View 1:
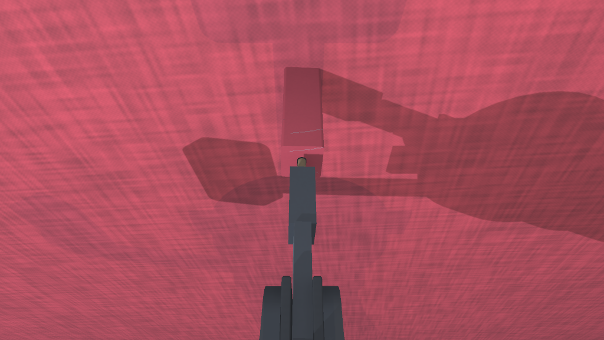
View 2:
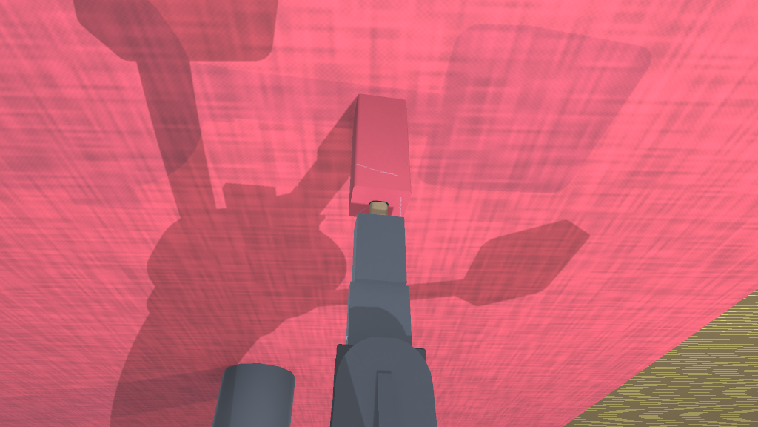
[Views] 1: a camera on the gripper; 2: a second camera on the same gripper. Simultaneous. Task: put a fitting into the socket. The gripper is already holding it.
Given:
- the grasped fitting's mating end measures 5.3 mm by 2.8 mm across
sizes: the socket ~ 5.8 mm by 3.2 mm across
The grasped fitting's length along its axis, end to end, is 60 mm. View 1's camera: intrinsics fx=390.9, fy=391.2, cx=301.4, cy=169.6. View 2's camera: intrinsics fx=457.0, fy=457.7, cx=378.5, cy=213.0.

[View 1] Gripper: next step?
It's lined up and straight, so slide it straight in.
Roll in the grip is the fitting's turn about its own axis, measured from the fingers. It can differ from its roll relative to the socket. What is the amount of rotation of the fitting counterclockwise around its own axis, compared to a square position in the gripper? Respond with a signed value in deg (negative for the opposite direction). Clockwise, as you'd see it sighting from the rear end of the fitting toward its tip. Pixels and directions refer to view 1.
-2
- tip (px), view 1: (301, 162)
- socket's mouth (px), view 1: (301, 162)
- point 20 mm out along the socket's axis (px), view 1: (301, 211)
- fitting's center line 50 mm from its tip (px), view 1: (301, 306)
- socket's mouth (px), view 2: (379, 204)
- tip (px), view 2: (378, 204)
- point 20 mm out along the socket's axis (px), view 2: (379, 261)
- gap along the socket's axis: 0 mm
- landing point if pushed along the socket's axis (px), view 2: (378, 204)
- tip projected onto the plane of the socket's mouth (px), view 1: (301, 162)
